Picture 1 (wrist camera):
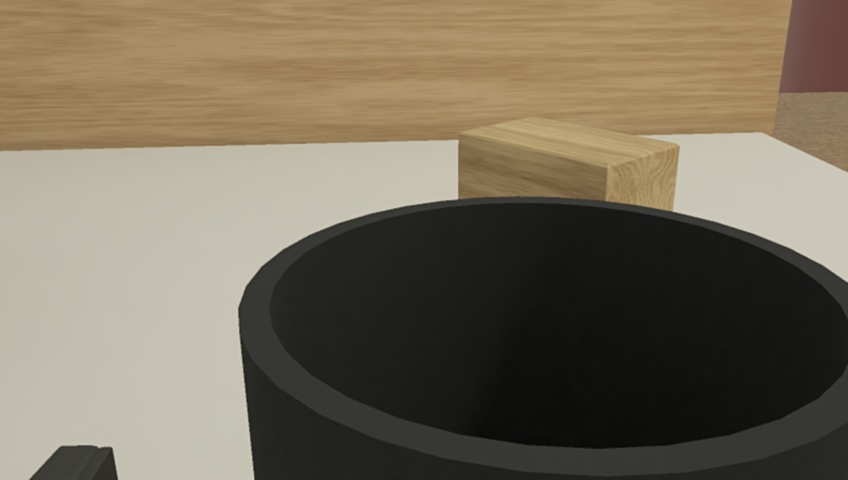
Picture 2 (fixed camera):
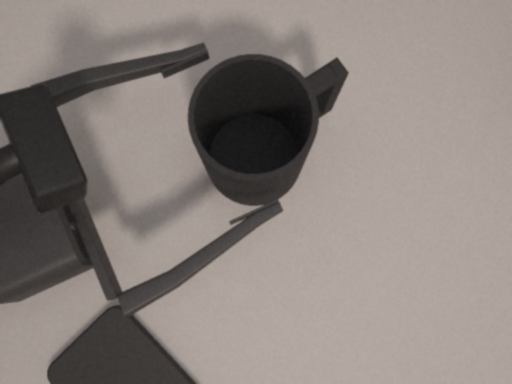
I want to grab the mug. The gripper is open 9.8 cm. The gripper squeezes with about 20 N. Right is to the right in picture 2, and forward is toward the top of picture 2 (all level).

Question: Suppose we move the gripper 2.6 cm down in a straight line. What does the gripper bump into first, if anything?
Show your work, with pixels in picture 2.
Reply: Path of the gripper's tip: [242, 126] to [243, 137]
Height above the table: 8.0 cm to 5.3 cm
Nothing is in the way.
Answer: Nothing
